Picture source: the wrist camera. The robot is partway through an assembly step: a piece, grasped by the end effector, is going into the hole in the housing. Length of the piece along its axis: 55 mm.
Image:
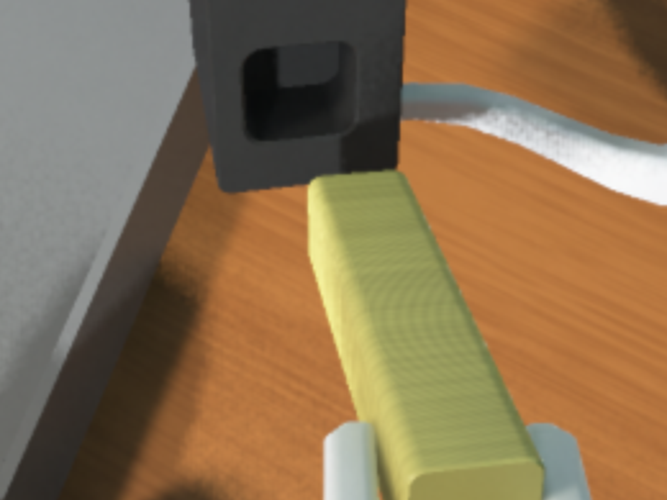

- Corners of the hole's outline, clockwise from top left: [242, 52], [357, 41], [355, 134], [247, 145]
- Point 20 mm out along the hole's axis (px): [329, 197]
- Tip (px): [357, 216]
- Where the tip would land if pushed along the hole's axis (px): [339, 157]

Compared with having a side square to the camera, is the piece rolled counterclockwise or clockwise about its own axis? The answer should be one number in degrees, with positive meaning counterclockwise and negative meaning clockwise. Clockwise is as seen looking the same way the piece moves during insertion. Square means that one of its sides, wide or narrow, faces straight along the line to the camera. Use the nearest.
-19
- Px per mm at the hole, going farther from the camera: 6.6
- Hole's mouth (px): [301, 95]
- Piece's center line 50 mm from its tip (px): [458, 481]

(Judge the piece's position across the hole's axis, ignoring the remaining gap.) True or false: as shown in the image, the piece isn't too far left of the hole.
True

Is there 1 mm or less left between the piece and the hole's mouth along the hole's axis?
No
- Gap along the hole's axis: 12 mm

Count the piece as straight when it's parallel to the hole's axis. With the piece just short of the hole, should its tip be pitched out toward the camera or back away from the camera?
Out toward the camera

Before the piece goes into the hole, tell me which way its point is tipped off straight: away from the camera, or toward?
Away

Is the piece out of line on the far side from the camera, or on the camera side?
On the far side from the camera, 11 mm.

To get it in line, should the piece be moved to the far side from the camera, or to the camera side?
To the camera side, 11 mm.
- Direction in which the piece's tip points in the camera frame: [-0.16, -0.49, 0.86]
